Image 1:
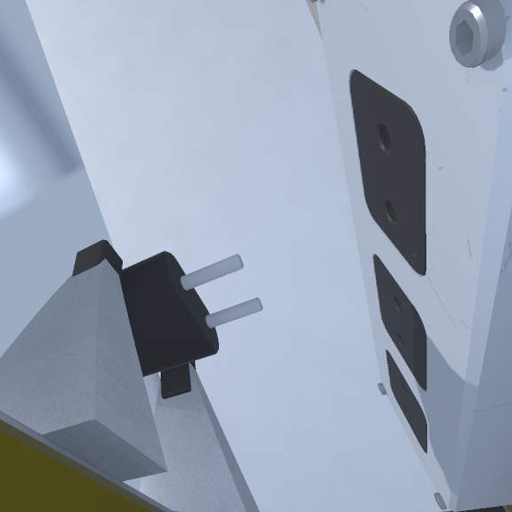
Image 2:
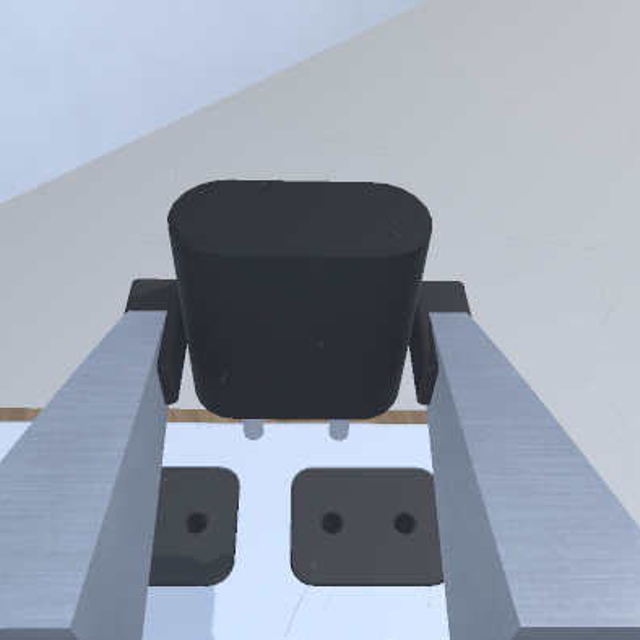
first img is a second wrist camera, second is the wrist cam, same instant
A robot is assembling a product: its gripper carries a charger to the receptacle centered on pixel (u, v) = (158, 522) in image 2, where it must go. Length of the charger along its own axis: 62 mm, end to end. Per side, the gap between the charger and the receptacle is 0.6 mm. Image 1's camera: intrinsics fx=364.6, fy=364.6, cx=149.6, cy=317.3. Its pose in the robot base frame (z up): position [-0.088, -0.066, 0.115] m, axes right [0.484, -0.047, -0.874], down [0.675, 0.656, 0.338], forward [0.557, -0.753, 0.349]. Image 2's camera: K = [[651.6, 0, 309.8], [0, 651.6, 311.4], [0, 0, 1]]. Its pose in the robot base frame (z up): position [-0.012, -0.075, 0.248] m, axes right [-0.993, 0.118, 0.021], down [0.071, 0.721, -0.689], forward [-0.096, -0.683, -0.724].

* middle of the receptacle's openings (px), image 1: [399, 323]
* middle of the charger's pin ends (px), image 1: [251, 283]
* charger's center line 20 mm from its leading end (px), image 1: [189, 306]
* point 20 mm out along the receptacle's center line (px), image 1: [332, 343]
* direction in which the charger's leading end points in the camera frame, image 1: [0.88, -0.33, -0.35]
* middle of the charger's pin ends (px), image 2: [296, 433]
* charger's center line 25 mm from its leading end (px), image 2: [297, 362]
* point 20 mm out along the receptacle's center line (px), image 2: [146, 483]
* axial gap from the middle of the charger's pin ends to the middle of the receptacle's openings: 35.6 mm
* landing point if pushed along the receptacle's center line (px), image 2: [295, 508]
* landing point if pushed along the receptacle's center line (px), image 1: [385, 232]

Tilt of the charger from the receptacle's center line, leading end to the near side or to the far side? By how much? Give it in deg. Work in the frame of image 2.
0°

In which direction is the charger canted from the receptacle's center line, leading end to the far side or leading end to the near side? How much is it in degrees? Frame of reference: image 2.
0°

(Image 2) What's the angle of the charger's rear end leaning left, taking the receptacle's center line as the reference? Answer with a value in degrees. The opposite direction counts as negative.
0

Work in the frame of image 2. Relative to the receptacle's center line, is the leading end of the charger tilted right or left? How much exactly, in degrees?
0°

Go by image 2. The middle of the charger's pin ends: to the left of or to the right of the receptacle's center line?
right
